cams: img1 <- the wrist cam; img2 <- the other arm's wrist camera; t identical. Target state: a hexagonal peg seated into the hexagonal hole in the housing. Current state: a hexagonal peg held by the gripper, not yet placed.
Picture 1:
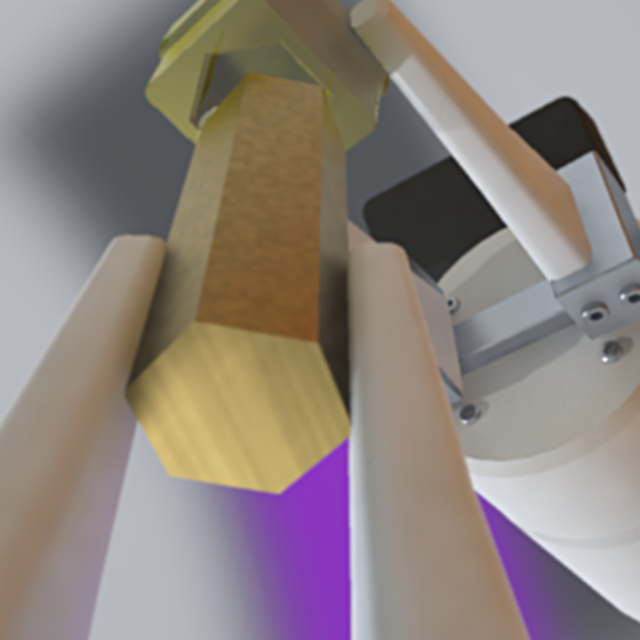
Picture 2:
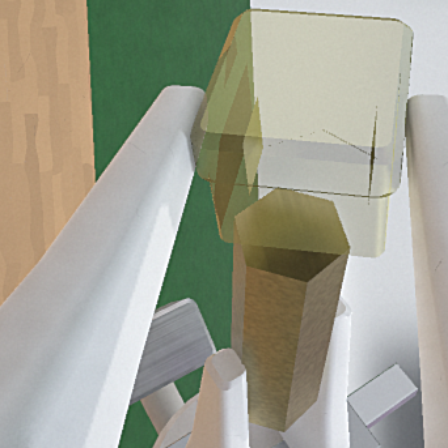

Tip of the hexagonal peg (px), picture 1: [274, 138]
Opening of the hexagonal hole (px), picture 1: [259, 108]
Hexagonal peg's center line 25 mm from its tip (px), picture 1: [264, 219]
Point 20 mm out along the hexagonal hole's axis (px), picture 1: [239, 170]
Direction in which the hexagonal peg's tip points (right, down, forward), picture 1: [0.04, -0.55, 0.83]
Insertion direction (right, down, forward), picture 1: [0.13, -0.61, 0.78]
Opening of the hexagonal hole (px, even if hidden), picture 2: [313, 179]
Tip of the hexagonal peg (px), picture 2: [291, 231]
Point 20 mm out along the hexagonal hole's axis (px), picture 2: [316, 250]
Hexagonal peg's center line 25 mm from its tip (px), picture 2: [283, 305]
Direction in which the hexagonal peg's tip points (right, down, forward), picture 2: [0.11, -0.71, -0.70]
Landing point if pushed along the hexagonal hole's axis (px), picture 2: [288, 185]
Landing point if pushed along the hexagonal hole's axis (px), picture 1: [285, 101]
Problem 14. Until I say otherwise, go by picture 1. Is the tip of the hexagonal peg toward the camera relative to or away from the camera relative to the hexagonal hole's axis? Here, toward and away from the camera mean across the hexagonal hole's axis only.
Toward
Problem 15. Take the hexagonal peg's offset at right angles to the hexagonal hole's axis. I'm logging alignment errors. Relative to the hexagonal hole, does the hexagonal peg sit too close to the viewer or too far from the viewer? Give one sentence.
It sits too close to the viewer.
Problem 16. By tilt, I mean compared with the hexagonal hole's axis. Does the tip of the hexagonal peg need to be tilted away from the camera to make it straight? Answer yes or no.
no
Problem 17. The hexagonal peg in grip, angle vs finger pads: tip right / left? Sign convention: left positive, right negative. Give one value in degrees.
0
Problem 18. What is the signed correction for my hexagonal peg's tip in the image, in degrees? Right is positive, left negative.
4°
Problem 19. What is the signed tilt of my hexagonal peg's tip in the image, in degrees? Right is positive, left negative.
-4°
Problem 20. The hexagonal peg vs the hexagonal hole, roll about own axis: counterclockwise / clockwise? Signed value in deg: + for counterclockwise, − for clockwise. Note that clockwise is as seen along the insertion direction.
-24
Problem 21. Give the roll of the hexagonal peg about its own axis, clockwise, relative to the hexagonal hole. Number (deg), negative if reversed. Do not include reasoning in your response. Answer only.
24
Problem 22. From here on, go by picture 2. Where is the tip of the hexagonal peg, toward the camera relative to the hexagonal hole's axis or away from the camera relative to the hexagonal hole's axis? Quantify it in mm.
0.9 mm toward
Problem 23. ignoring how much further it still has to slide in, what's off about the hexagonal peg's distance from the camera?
it's too close
